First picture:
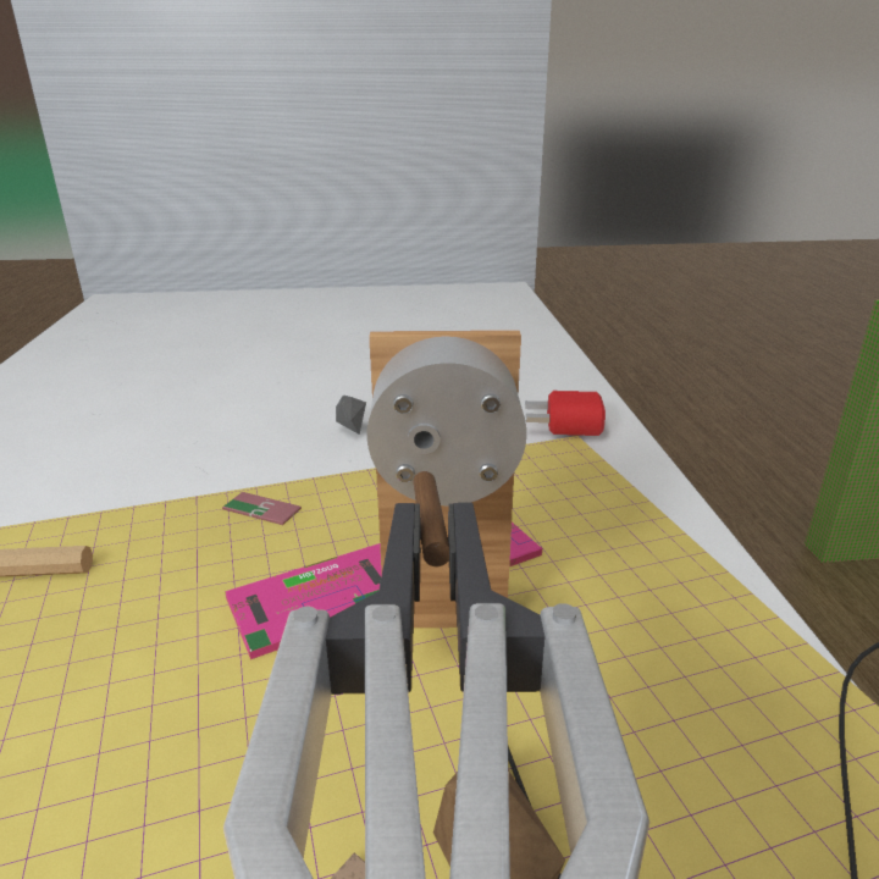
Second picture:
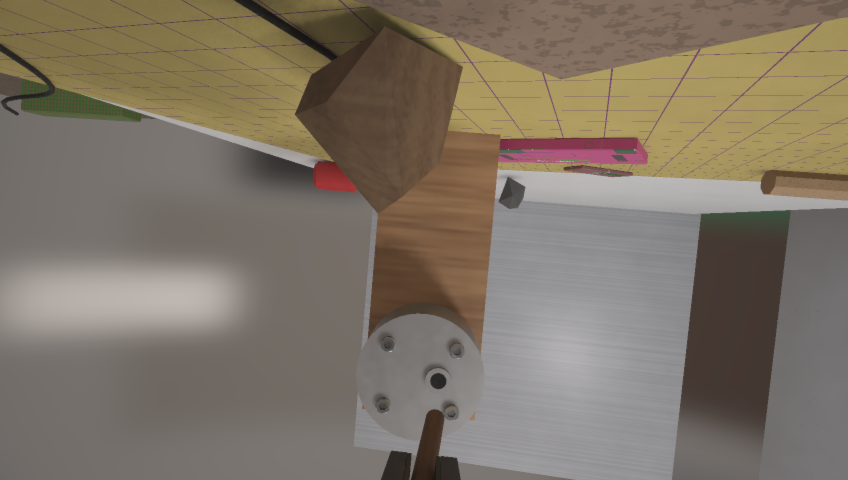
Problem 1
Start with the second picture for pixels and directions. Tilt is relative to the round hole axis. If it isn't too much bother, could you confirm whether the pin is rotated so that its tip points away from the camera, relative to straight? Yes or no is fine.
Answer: No
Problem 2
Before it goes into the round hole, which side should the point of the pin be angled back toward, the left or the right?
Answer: It should be angled back toward the left.
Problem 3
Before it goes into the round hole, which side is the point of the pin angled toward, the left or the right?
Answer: It's angled toward the right.
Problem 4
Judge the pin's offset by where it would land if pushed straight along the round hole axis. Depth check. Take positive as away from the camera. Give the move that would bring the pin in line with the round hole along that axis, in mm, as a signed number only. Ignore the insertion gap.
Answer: -2.4
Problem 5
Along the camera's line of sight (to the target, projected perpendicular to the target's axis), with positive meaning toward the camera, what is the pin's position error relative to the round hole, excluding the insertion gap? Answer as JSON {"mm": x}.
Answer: {"mm": -2.4}
